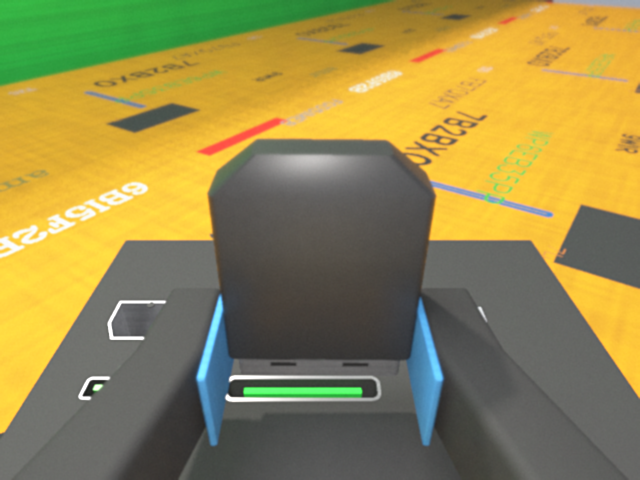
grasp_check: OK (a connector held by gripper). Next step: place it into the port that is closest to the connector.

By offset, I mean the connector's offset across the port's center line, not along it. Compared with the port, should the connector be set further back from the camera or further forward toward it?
Further back
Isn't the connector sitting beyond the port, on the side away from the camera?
No
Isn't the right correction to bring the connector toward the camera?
No
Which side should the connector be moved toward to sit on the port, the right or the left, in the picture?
left
